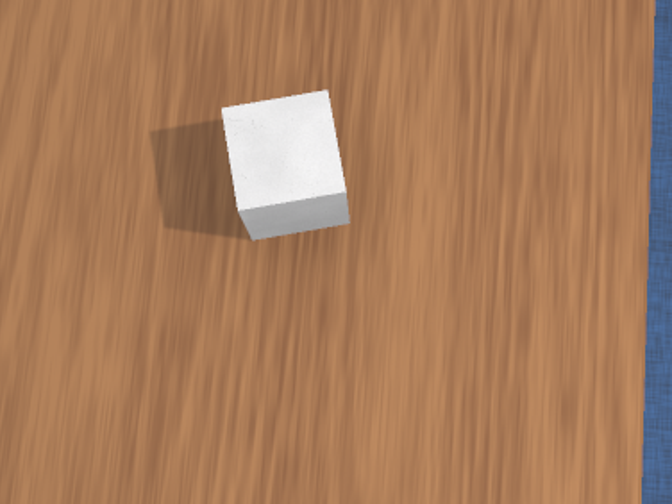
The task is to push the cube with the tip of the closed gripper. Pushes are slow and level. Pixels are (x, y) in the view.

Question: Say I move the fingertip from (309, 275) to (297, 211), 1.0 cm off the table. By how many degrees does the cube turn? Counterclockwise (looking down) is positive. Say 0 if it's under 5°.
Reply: 0
